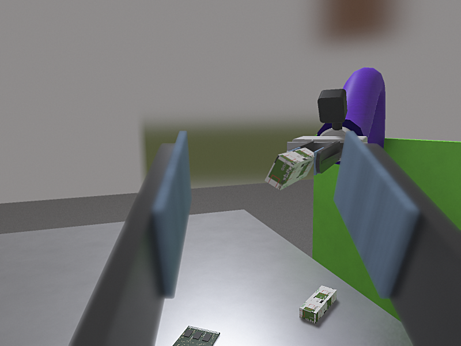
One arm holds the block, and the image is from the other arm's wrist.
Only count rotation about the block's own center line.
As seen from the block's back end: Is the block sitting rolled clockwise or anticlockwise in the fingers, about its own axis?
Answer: Anticlockwise
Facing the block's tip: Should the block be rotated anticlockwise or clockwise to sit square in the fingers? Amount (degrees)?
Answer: 28° anticlockwise
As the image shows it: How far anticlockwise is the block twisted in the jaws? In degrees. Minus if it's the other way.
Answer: -28
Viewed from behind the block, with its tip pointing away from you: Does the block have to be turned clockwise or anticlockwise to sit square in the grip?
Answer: Clockwise
